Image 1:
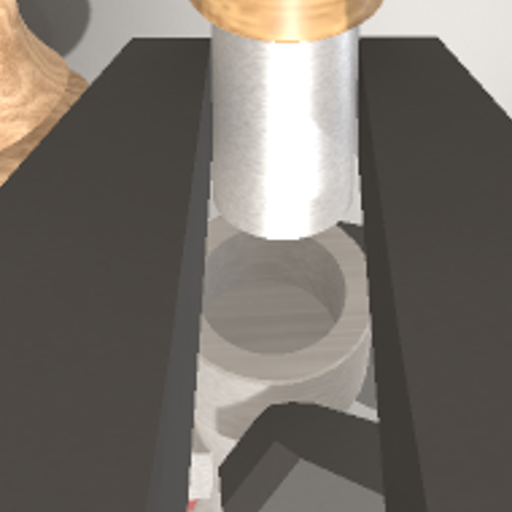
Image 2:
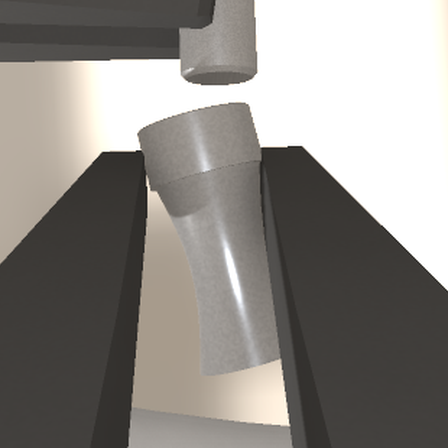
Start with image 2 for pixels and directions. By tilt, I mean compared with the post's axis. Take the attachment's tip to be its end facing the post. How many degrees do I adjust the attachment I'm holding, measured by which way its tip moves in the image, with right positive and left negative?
13°

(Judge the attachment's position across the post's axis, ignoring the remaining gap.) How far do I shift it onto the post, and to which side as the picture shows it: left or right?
5.1 mm to the right

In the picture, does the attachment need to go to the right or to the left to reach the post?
It needs to go to the right.

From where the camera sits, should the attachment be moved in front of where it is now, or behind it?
in front

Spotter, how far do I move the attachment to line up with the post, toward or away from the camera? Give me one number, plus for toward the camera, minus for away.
+1.5 mm

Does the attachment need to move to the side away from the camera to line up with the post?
No
